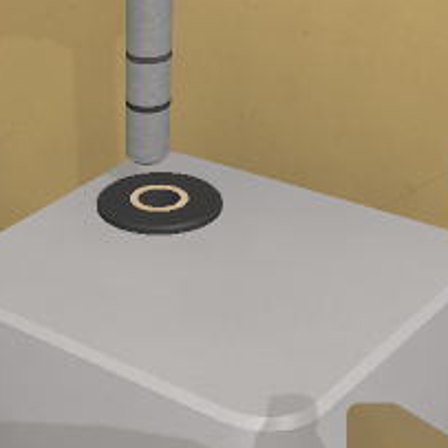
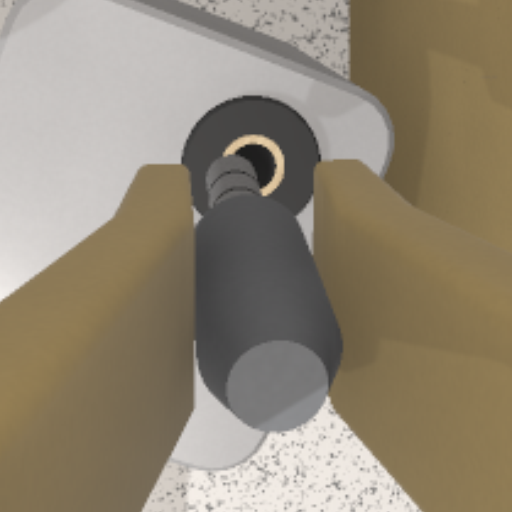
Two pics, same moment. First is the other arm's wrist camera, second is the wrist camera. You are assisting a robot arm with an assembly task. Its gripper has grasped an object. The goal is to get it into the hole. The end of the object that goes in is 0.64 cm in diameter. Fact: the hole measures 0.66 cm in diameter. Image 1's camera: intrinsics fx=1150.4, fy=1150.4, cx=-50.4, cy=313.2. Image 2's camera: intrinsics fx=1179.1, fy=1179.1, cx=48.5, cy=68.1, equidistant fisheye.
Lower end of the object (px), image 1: [147, 157]
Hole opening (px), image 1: [159, 197]
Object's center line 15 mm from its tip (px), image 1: [148, 64]
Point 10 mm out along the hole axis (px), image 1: [159, 138]
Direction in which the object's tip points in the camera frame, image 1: [0.09, 0.80, 0.60]
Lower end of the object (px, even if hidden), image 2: [230, 176]
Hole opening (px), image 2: [252, 167]
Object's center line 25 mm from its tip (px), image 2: [244, 236]
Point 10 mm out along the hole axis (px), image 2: [264, 184]
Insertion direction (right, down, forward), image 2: [0.01, -0.13, 0.99]
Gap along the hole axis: 8.6 mm
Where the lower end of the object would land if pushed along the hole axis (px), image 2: [221, 162]
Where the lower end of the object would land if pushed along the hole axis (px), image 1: [146, 209]
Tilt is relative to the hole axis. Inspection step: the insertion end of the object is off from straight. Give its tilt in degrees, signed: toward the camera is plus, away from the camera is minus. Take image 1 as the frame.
-5°
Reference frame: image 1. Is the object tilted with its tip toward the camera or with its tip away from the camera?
It's tilted 5° with its tip away from the camera.
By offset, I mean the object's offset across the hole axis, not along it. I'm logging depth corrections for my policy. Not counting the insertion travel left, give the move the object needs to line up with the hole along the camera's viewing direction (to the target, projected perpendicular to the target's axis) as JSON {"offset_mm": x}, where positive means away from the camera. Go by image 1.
{"offset_mm": 3.9}
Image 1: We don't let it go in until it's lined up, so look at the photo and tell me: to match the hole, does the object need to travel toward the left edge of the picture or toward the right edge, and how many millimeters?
Toward the right edge, 1.8 mm
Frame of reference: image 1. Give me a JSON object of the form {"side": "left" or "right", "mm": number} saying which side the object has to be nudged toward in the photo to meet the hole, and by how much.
{"side": "right", "mm": 1.8}
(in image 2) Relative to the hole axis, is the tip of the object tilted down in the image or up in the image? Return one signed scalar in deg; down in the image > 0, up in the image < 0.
-2
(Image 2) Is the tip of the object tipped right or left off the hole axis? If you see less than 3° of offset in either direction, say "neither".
Right
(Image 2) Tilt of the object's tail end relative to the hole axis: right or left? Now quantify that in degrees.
4° left
